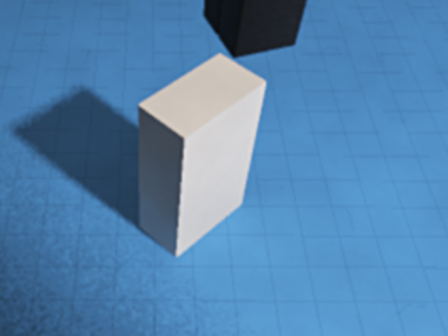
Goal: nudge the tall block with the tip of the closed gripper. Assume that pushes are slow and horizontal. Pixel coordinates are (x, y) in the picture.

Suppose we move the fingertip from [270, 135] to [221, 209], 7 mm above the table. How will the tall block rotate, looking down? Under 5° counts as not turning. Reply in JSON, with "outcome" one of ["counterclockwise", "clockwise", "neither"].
{"outcome": "clockwise"}

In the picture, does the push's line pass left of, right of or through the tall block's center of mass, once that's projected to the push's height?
Right of it

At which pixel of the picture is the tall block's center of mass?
[196, 161]

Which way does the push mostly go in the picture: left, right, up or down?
down
